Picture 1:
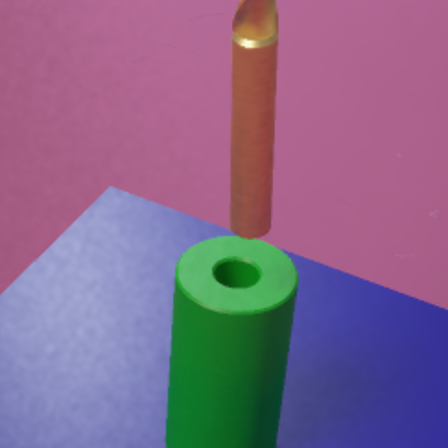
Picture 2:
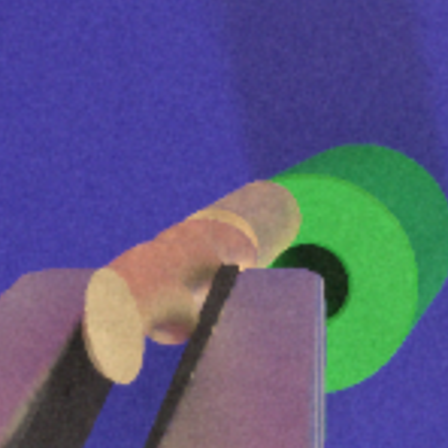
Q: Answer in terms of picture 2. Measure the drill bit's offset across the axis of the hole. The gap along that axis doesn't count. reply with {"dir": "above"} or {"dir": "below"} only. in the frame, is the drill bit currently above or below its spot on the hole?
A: {"dir": "above"}

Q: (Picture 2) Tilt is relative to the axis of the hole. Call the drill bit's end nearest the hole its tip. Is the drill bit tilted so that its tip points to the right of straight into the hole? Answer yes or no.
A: no

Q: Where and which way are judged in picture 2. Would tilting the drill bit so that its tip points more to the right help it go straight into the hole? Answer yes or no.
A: yes

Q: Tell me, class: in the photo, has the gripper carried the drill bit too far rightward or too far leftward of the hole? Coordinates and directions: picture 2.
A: It has carried it too far leftward.
